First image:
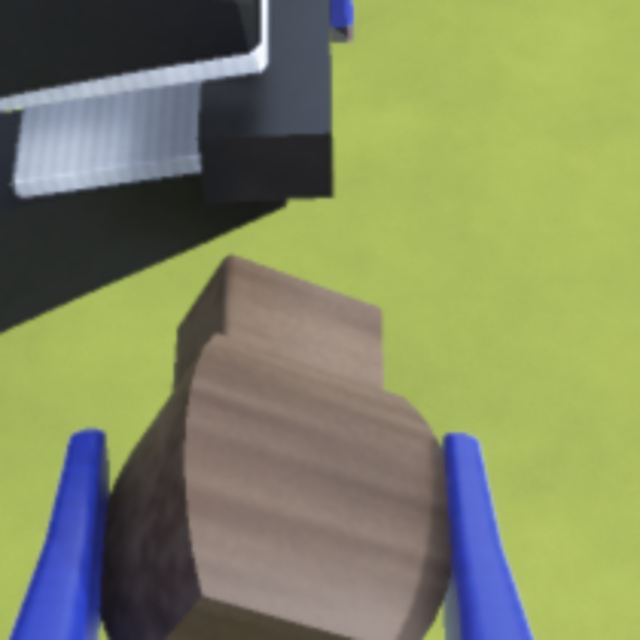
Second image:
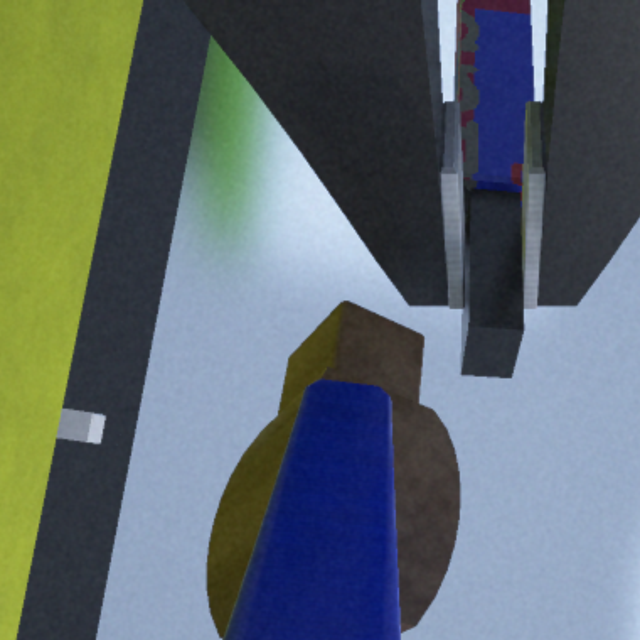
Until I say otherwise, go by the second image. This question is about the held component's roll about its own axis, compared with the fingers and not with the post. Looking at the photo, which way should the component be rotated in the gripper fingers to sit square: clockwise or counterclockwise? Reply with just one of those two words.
counterclockwise
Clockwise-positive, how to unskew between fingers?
-26°
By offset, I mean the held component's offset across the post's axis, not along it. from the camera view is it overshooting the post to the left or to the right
to the left
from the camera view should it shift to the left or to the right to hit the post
to the right
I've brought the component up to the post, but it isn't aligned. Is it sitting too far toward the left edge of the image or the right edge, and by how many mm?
The left edge, 17 mm
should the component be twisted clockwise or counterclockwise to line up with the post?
counterclockwise
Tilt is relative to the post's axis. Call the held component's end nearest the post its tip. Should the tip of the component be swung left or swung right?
It should be swung left.
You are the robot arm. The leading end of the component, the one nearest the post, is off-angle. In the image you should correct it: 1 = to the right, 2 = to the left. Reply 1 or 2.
2
